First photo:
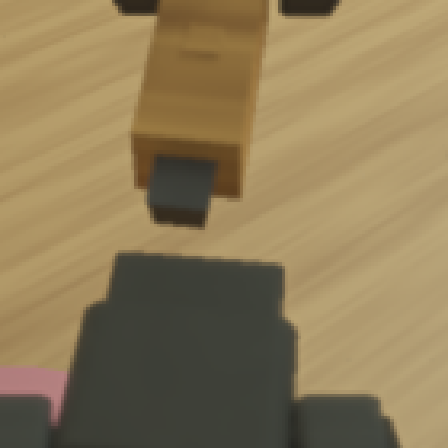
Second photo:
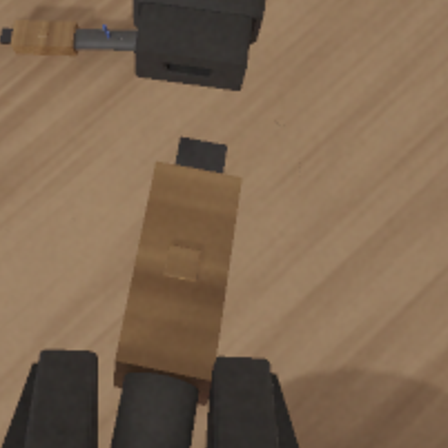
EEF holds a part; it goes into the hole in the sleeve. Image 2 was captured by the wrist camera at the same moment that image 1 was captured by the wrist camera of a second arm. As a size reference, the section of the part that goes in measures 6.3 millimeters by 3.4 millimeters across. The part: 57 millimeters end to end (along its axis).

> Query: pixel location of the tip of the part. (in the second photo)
(202, 146)
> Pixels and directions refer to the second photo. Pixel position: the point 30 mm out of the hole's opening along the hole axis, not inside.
(158, 295)
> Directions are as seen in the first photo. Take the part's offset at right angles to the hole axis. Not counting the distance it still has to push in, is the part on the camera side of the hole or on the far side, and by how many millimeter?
On the camera side, 1.0 mm.
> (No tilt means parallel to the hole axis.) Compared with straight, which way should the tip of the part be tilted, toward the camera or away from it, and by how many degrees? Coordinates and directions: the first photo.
Toward the camera, 16°
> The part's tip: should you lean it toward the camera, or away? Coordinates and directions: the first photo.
toward
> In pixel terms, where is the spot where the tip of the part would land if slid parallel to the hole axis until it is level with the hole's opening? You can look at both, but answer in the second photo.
(212, 71)
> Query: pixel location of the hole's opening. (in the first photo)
(198, 309)
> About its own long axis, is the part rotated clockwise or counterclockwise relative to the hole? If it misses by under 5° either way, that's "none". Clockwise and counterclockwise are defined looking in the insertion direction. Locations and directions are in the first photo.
none
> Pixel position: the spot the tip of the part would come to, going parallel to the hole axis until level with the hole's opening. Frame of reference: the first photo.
(163, 294)
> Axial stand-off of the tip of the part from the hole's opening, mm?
10.6 mm
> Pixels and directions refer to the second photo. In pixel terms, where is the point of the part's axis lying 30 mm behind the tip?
(163, 374)
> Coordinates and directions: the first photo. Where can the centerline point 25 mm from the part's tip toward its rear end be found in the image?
(213, 24)
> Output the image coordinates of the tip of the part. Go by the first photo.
(177, 217)
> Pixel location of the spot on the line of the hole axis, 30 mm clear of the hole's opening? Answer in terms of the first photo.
(227, 113)
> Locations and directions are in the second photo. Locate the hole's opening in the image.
(189, 71)
